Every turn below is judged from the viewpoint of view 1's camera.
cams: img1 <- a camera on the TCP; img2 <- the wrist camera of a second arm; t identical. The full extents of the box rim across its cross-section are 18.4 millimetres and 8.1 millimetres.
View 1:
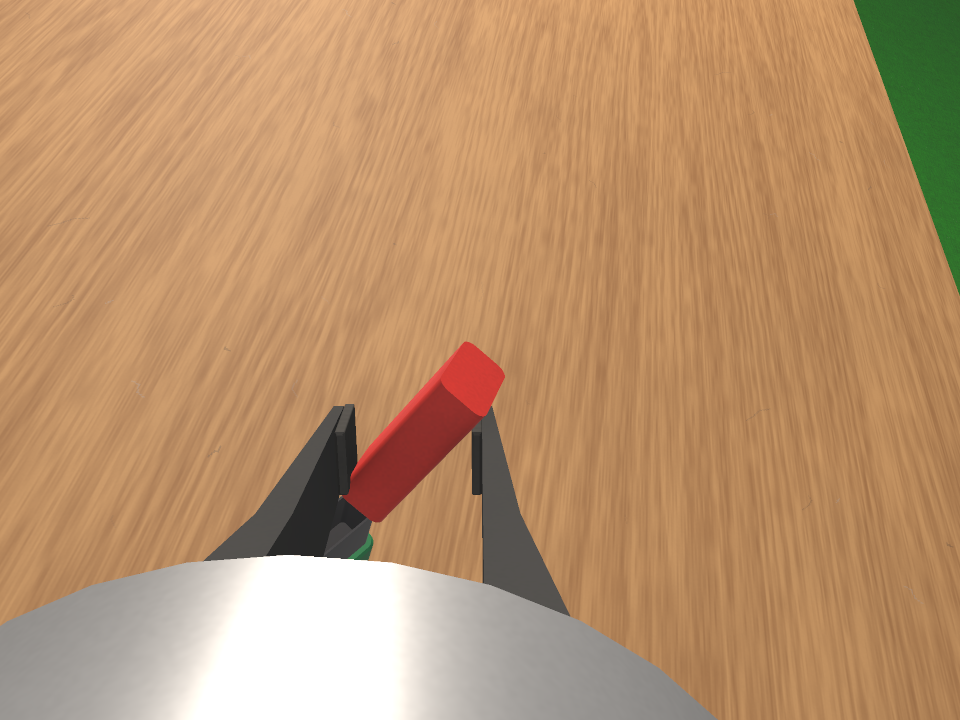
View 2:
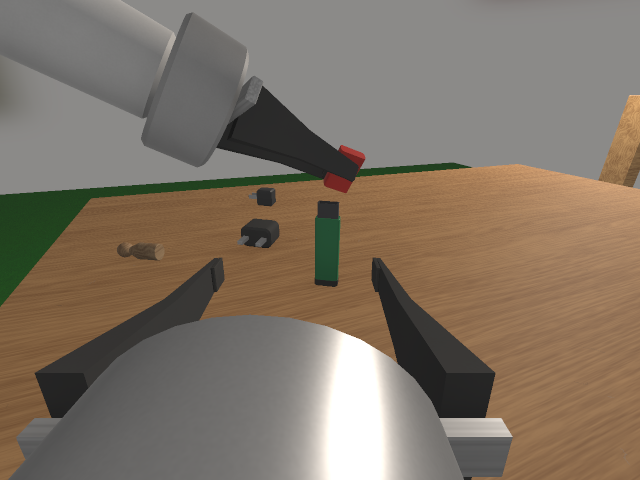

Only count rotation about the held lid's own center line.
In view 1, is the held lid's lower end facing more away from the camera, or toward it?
Away
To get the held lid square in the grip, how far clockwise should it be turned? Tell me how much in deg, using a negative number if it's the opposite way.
-16.9
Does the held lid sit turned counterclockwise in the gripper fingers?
No
